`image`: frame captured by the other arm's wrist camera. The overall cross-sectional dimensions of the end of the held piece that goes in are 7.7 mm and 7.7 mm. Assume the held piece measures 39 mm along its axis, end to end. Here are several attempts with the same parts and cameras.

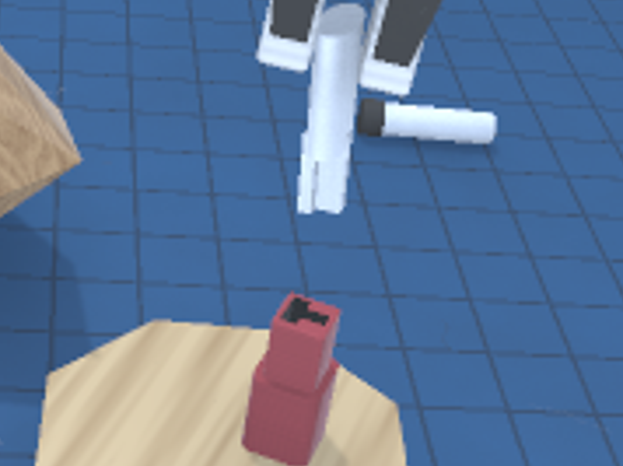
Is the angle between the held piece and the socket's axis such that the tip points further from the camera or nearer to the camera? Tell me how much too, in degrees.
1 degree nearer

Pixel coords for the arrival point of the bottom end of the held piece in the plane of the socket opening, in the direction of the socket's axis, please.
(301, 316)

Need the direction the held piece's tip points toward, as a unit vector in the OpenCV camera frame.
[-0.03, 0.82, 0.58]

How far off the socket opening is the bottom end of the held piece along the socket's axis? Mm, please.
27 mm

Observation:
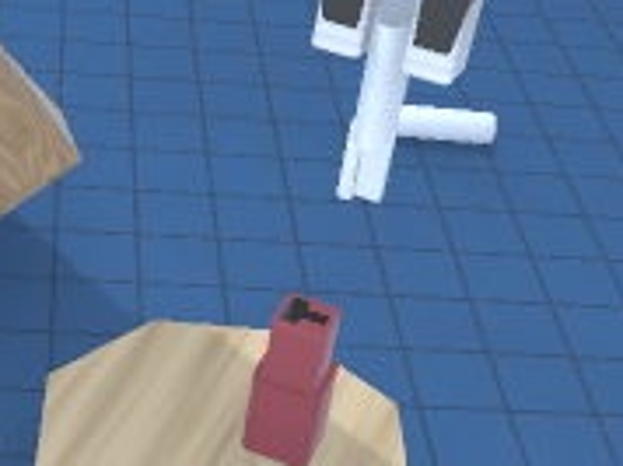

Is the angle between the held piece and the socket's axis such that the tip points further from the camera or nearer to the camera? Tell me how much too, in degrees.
0 degrees

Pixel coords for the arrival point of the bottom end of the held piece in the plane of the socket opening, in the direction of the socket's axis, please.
(337, 311)

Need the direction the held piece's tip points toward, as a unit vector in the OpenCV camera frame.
[-0.10, 0.79, 0.60]

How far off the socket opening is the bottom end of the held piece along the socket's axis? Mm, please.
29 mm

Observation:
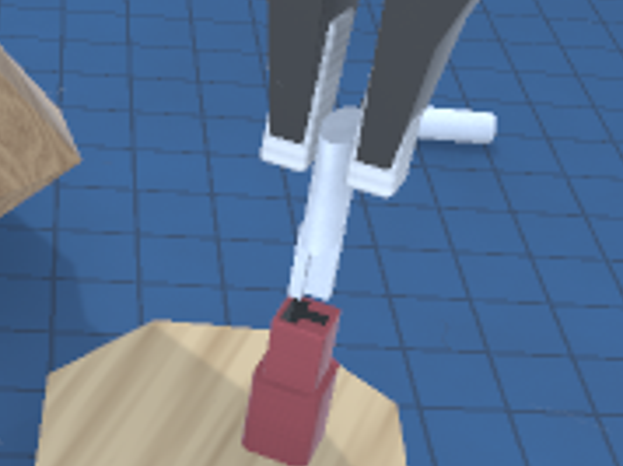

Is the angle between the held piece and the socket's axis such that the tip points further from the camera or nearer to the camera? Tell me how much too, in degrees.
0 degrees

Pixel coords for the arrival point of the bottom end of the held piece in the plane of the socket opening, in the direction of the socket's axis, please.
(307, 314)

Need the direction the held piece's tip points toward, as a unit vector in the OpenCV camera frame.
[-0.10, 0.80, 0.60]

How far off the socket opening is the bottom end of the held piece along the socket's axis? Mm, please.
6 mm

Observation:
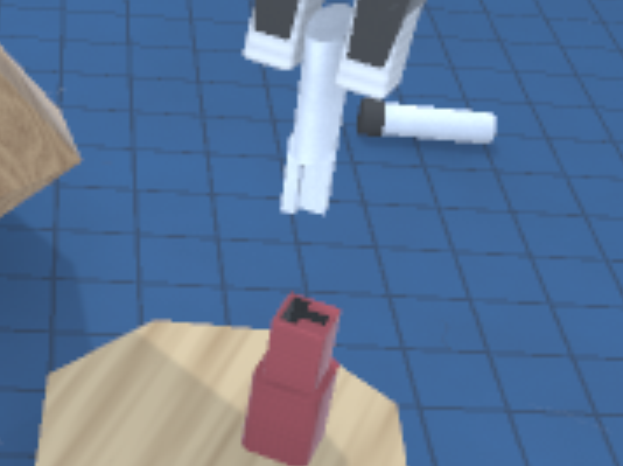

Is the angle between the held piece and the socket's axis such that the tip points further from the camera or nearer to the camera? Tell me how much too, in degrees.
2 degrees further

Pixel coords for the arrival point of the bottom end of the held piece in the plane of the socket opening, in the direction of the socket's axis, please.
(284, 324)

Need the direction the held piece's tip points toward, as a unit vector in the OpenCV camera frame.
[-0.06, 0.78, 0.62]

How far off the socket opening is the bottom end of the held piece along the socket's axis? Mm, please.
29 mm

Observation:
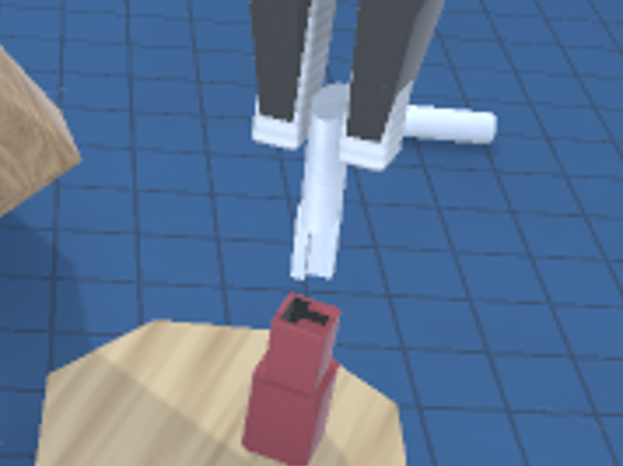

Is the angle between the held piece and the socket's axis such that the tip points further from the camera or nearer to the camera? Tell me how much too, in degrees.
1 degree nearer

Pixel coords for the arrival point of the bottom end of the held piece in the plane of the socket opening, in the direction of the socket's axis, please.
(307, 304)

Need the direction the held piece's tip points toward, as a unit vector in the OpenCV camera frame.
[-0.04, 0.81, 0.59]

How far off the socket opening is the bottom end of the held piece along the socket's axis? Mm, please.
9 mm

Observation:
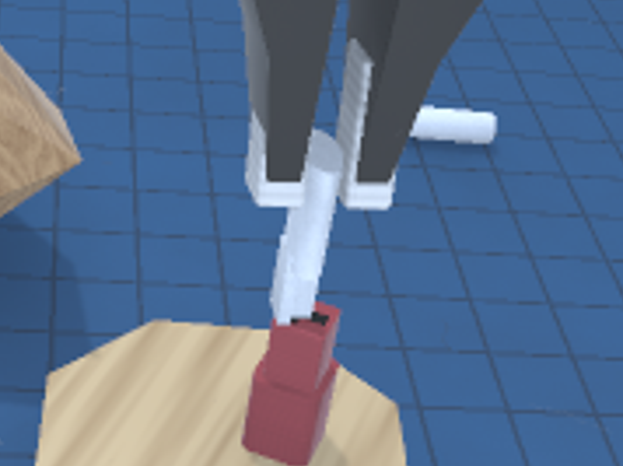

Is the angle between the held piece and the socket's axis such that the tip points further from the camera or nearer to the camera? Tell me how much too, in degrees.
0 degrees

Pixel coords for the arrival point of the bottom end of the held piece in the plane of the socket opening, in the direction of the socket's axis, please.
(291, 313)

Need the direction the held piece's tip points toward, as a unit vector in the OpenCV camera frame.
[-0.10, 0.79, 0.60]

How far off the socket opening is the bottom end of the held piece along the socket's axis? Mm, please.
0 mm

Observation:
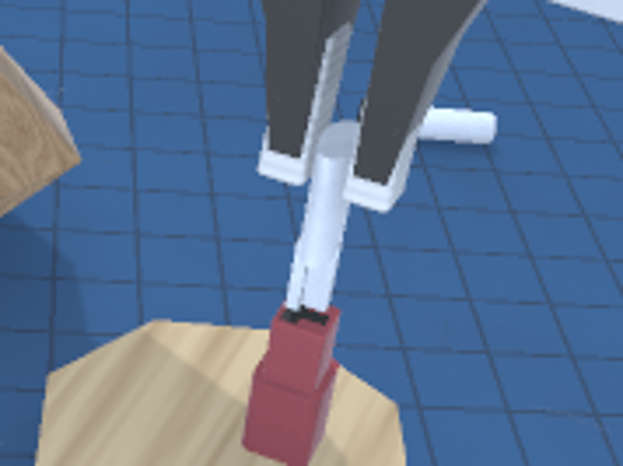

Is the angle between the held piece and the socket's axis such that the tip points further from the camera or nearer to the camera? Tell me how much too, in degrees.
0 degrees

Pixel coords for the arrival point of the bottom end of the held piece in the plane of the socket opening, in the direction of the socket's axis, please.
(307, 314)

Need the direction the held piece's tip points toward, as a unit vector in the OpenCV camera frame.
[-0.10, 0.79, 0.60]

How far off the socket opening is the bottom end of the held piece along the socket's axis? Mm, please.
3 mm

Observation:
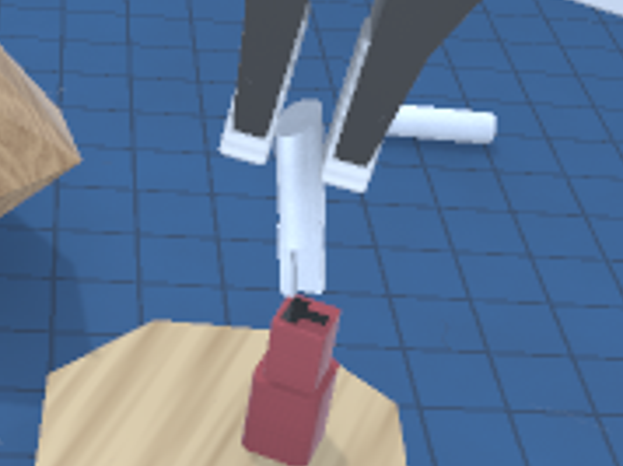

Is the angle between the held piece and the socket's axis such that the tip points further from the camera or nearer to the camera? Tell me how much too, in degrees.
1 degree nearer

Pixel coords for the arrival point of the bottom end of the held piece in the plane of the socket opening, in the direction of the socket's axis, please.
(301, 308)

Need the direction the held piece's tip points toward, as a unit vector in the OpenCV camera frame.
[0.08, 0.82, 0.56]

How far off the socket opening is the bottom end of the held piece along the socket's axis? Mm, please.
5 mm
